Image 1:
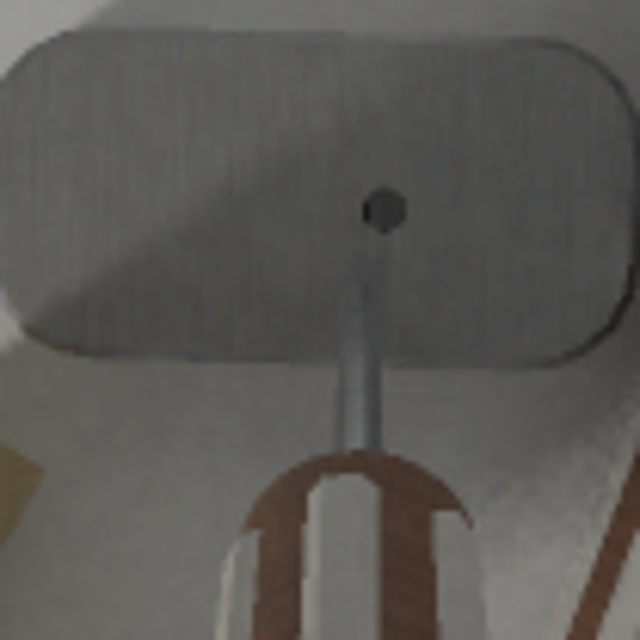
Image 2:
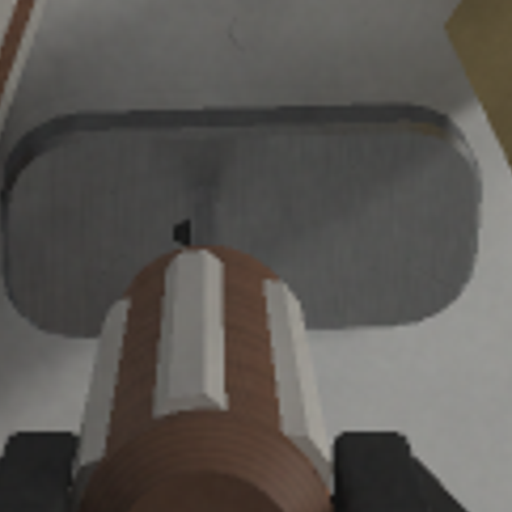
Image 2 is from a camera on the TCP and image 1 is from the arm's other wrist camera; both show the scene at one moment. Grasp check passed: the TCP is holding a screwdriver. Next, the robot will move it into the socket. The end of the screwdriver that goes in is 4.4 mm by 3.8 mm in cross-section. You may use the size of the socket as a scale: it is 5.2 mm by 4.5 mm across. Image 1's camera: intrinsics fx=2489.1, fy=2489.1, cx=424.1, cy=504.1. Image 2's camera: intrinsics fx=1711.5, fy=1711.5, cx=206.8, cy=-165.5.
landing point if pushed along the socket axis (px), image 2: (206, 194)
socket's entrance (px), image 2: (189, 232)
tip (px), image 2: (206, 197)

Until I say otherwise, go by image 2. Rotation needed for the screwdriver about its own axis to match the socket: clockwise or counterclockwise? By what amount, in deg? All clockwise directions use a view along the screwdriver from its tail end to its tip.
Unclear from this view: somewhere between 12 degrees clockwise and 24 degrees counterclockwise. A closer look or another angle would help.

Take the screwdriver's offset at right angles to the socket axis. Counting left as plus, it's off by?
-3.3 mm

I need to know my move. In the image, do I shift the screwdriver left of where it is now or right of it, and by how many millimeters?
Left of it, 3.3 mm
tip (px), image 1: (360, 269)
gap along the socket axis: 0.8 mm
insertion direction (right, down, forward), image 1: [0.06, -0.09, 0.99]
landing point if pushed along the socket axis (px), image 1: (361, 269)
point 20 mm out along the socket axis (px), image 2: (200, 313)

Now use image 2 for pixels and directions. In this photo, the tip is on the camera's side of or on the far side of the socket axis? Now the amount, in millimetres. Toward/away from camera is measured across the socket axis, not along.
camera's side, 6.1 mm

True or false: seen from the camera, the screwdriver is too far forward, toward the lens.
True

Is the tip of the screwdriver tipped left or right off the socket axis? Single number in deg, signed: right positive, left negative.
2
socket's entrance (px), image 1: (384, 210)

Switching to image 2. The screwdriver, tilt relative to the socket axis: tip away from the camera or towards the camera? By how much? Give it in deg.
away, 21 degrees

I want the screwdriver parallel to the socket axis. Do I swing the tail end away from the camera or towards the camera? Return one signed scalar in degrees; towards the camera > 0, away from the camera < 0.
-21
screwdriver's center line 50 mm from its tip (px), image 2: (206, 286)
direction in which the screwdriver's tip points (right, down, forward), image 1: [-0.02, -0.43, 0.90]
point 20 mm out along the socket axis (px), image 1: (370, 204)
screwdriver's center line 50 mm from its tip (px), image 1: (359, 456)

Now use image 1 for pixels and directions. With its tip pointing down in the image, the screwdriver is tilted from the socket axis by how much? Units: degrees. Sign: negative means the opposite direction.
-20

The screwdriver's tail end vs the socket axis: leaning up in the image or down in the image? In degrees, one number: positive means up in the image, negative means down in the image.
-20
